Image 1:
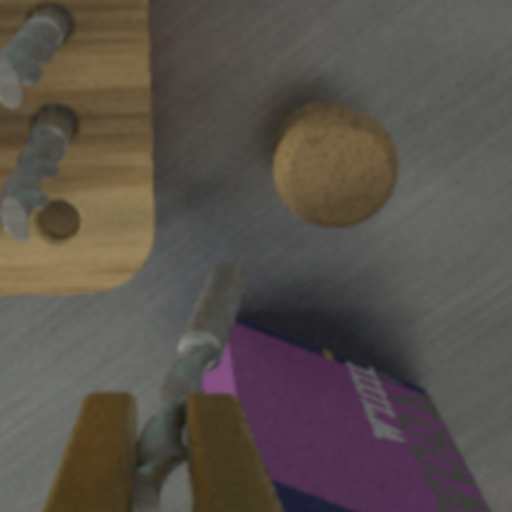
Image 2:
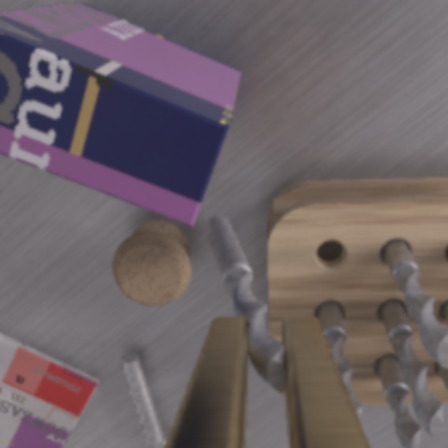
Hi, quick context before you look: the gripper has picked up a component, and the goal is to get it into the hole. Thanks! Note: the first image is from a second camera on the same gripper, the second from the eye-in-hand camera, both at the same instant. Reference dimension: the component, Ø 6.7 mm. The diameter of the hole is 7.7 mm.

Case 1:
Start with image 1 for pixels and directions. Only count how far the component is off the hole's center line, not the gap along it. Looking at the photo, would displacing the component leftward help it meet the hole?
Yes
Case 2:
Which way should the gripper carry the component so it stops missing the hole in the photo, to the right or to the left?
It should carry it to the left.
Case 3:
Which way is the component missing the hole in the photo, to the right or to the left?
It's missing it to the right.
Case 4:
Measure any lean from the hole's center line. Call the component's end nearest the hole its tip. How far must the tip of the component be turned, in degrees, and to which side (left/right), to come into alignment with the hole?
11 degrees, left
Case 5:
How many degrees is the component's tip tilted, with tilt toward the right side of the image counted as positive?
11°
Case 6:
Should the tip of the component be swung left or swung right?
It should be swung left.
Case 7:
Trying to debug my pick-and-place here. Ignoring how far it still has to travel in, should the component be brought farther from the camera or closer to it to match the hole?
Closer
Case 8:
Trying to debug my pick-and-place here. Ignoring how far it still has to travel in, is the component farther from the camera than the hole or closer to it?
Farther
